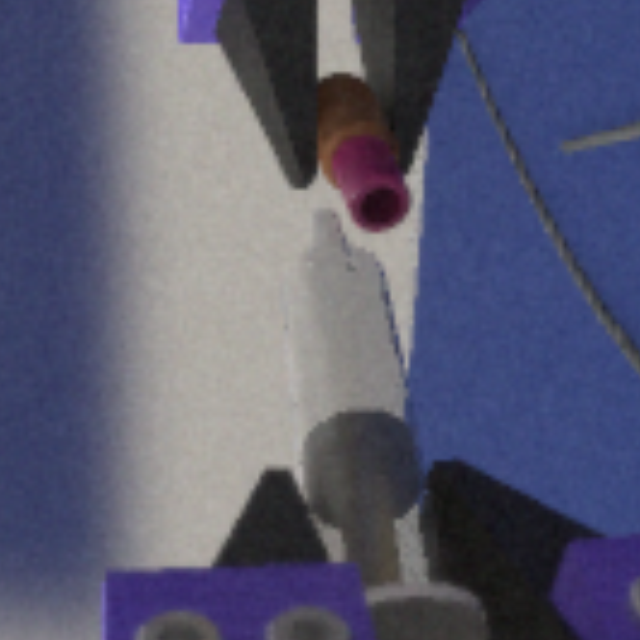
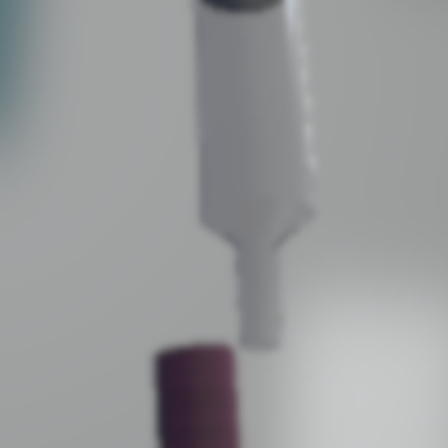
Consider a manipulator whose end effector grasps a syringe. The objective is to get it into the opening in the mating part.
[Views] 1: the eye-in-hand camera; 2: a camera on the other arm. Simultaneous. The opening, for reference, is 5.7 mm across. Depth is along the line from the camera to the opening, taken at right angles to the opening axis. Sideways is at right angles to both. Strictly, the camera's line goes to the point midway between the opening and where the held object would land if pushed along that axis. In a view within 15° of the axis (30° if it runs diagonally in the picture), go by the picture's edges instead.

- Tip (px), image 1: [323, 221]
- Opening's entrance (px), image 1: [381, 205]
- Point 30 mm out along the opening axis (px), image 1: [437, 340]
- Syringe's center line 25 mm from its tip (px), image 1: [341, 340]
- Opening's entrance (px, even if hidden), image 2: [193, 350]
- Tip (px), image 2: [260, 347]
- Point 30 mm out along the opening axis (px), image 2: [172, 80]
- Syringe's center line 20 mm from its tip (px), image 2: [255, 170]
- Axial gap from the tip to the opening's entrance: 0 mm
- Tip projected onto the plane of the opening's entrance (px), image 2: [260, 350]
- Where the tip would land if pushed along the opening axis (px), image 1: [322, 220]

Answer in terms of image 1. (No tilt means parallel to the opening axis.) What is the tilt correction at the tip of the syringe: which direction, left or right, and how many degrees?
Left, 5°

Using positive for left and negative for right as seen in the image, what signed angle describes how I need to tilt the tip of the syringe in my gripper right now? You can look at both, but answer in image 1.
5°

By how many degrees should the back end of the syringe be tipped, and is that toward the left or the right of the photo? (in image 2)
4°, toward the left.
